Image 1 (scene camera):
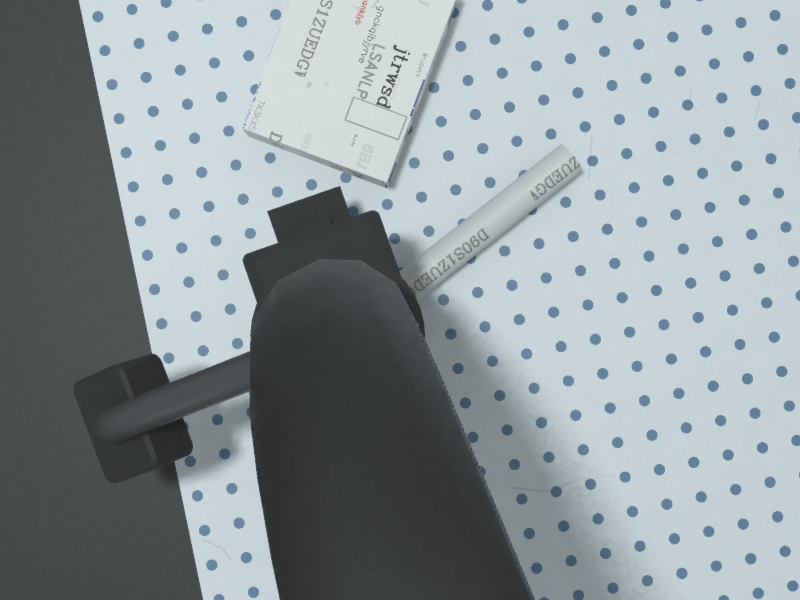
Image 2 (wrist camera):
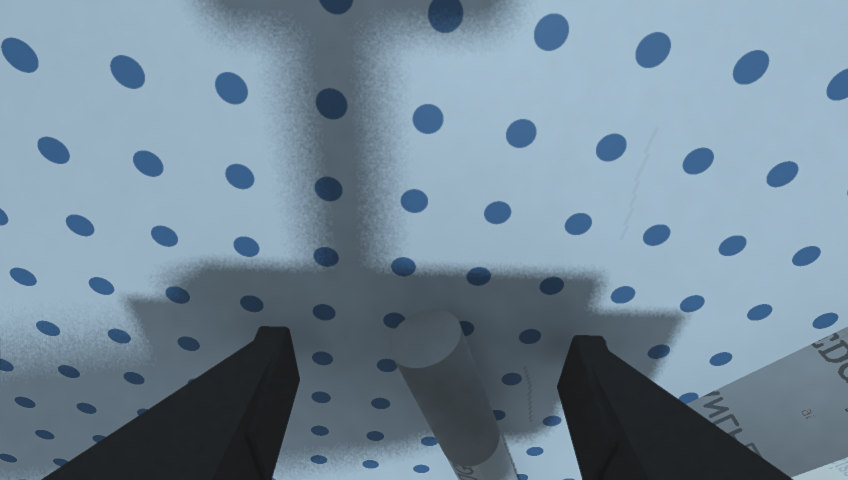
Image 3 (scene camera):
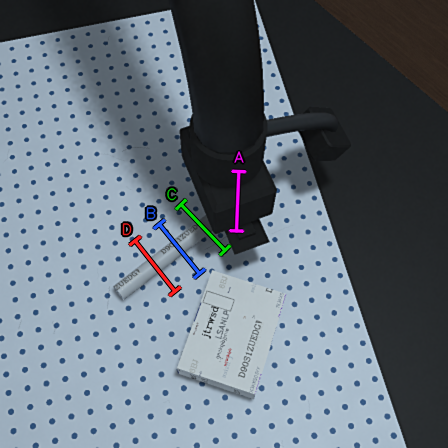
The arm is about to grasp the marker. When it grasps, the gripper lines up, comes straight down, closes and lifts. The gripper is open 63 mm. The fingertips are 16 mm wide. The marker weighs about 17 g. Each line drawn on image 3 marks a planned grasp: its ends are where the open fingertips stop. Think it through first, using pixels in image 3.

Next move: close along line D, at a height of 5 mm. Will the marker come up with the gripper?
Open fingertips: (135, 240) and (174, 291)
Way in: clear.
The fingers overlap it by 11 mm from their tips.
Width at the pads: 15 mm
Once gripped, the pads press on it head-on.
Weight: about 17 g
Center of mass: (178, 246), 28 mm horizontally from the middle of where it's gripped
The pads can hold that.
Answer: Yes.
